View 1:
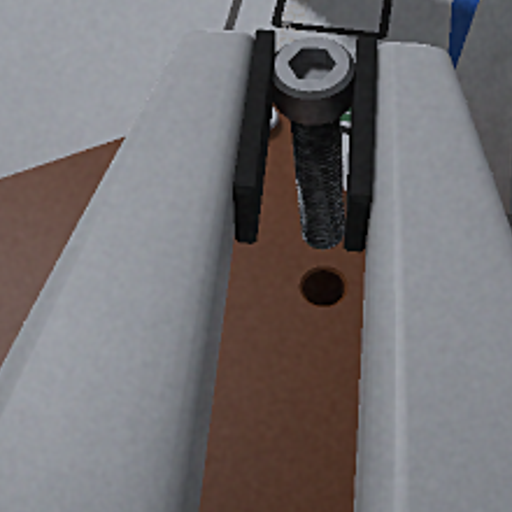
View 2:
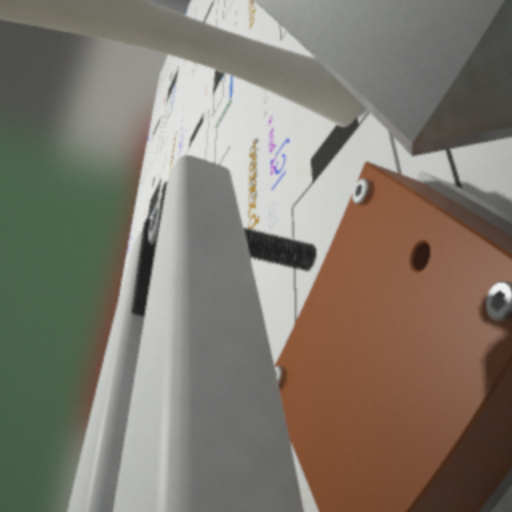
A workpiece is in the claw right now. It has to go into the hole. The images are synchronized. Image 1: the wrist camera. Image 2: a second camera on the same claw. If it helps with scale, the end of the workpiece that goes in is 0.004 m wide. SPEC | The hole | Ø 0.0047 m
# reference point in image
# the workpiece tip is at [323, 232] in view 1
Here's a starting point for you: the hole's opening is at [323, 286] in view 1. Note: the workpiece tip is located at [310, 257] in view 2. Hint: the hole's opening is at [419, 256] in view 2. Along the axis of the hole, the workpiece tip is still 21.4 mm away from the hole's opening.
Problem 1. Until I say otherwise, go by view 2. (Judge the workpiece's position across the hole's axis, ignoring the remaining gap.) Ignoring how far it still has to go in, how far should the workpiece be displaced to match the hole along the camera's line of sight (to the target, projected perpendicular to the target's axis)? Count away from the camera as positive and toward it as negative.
+4.7 mm
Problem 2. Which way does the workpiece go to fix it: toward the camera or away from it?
Away from the camera, 4.7 mm.
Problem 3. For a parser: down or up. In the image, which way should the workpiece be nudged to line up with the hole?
up
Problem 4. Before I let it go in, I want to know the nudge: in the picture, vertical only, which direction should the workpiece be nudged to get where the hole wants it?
Up
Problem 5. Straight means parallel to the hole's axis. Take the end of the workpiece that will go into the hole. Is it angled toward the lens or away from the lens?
Toward the lens
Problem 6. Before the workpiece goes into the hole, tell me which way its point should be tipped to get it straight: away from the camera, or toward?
Away
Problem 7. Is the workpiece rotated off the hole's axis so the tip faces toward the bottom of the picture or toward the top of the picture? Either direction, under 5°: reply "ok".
ok
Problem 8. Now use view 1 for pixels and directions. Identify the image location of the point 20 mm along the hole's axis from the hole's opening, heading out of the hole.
[326, 182]
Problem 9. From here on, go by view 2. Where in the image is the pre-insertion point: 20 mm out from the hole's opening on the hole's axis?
[314, 224]
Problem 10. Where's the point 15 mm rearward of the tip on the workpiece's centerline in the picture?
[207, 233]
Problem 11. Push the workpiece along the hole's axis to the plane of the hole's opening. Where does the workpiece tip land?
[428, 289]
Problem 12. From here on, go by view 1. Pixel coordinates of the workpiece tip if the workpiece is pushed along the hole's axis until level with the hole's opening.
[320, 339]
